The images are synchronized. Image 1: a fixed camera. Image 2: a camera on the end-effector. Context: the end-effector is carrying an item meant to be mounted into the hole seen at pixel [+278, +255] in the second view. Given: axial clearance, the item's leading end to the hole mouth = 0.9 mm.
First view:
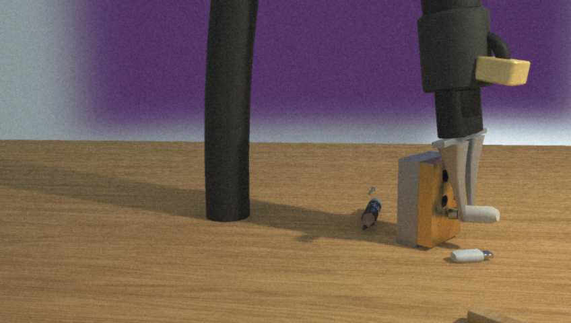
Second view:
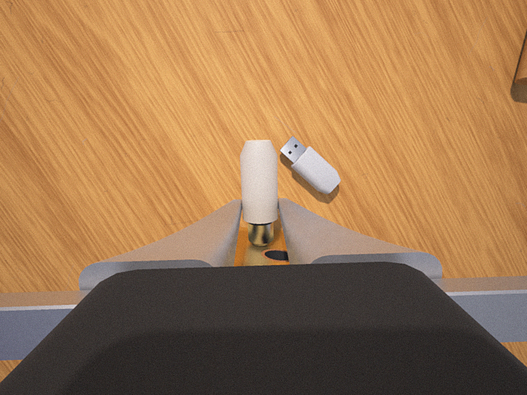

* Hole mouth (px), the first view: (444, 201)
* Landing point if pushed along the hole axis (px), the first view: (447, 213)
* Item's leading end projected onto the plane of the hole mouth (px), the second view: (260, 243)
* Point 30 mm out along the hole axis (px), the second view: (284, 193)
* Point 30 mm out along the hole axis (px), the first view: (470, 206)
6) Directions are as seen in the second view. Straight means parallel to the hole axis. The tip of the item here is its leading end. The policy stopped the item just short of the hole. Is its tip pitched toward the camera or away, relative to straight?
Its tip is pitched away from the camera.
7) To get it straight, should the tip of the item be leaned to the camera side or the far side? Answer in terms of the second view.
Lean it 7° to the camera side.
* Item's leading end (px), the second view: (261, 242)
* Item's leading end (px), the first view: (448, 213)
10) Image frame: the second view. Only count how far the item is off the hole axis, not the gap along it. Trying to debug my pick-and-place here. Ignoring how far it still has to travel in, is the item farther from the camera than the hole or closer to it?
Farther
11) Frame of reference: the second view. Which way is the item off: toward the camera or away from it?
Away from the camera, 14.6 mm.
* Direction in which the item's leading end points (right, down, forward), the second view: [0.02, 0.96, 0.27]
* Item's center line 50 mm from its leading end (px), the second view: (258, 147)
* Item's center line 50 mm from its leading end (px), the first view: (494, 215)
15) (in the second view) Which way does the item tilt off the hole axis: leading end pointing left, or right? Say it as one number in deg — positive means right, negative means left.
6
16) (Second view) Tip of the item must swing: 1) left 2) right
1
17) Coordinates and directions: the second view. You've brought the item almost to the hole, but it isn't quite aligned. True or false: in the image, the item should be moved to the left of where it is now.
False
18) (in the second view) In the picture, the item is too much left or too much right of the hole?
Too much left
